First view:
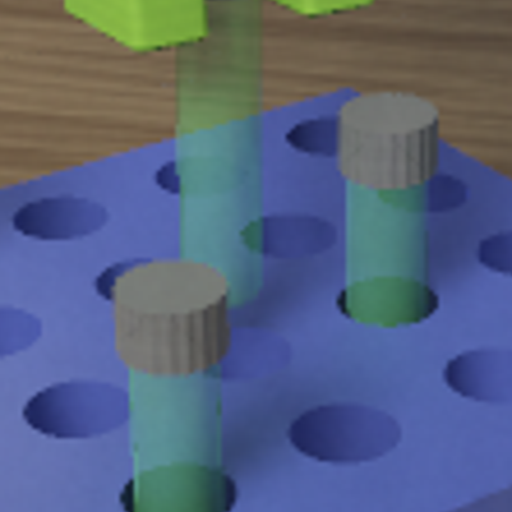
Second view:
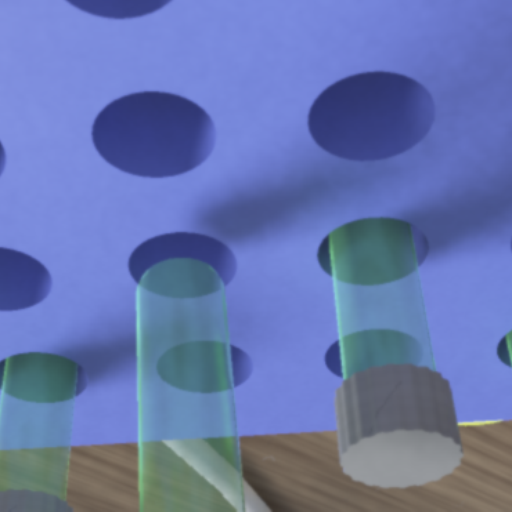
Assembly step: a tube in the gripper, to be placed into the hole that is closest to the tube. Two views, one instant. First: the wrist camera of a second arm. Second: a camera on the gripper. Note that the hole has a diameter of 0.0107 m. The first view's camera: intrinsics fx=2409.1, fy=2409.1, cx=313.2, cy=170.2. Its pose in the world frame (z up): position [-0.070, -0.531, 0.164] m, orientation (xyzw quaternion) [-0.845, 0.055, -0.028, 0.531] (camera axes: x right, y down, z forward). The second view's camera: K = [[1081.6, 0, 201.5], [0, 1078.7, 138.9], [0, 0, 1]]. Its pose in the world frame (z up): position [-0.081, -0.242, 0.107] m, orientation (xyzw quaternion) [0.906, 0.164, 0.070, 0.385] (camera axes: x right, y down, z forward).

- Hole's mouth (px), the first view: (239, 353)
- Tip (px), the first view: (220, 294)
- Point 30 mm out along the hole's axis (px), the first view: (231, 79)
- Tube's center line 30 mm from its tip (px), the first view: (218, 8)
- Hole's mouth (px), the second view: (182, 266)
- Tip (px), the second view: (180, 284)
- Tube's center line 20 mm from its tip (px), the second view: (190, 479)
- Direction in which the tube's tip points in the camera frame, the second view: [-0.06, -0.67, 0.74]
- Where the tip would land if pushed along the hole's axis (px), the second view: (180, 242)
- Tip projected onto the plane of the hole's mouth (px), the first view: (221, 336)

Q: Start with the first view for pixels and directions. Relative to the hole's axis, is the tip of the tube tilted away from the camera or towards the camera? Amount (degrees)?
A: Towards, 5°

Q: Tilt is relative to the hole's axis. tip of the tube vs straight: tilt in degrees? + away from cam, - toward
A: -5°

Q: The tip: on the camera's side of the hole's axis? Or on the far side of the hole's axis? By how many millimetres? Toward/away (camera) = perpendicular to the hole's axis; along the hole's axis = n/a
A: Far side, 3 mm

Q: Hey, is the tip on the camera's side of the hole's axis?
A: No

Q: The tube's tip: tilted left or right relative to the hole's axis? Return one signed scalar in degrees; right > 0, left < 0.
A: -1
